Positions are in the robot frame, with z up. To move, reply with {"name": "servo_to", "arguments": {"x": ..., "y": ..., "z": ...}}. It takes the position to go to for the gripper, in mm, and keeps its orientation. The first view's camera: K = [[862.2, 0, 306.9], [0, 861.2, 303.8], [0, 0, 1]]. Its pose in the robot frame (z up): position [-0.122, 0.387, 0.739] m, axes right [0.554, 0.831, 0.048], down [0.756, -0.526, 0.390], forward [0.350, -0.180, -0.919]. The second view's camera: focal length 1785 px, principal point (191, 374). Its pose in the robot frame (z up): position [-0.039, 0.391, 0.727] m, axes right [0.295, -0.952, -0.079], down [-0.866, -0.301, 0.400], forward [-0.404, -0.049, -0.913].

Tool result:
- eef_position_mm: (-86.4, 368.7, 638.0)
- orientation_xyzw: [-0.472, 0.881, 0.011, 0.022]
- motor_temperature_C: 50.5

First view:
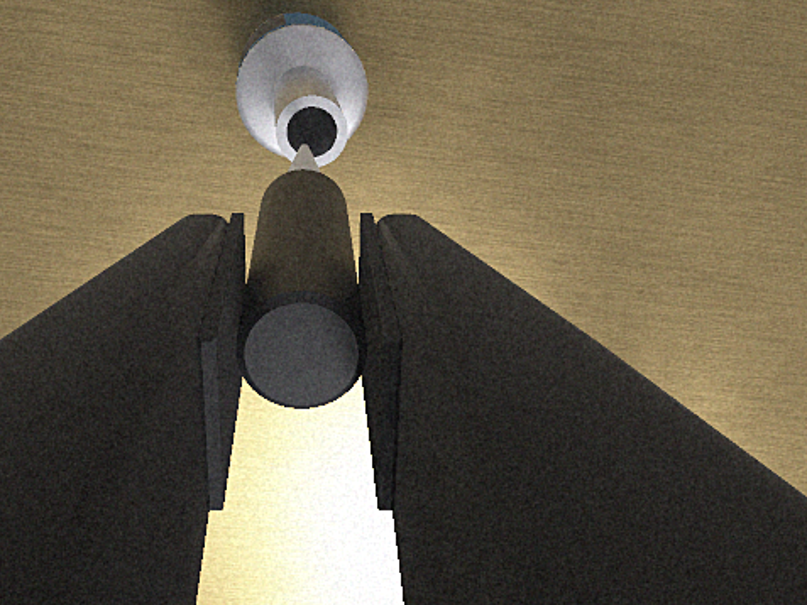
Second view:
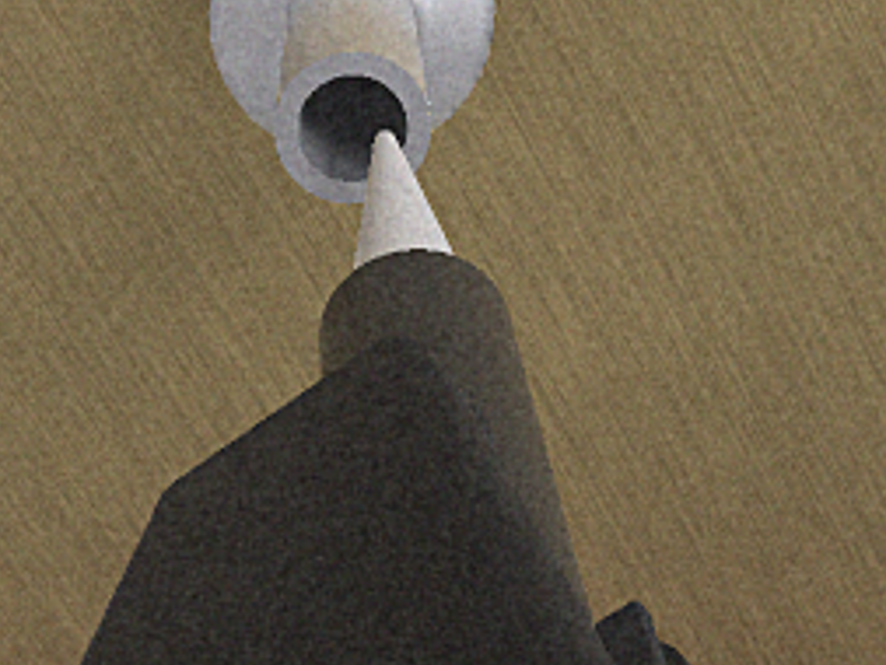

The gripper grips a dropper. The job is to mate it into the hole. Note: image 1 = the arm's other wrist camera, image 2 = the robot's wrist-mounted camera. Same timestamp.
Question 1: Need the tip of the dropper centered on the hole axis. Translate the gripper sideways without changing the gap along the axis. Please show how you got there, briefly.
Now at (-86.4, 368.7, 638.0)
Move by (-1.1, 2.9, 0.0)
x: -86.4 - 1.1 = -87.5
y: 368.7 + 2.9 = 371.6
z: 638.0 + 0.0 = 638.0
Answer: {"name": "servo_to", "arguments": {"x": -87.5, "y": 371.6, "z": 638.0}}
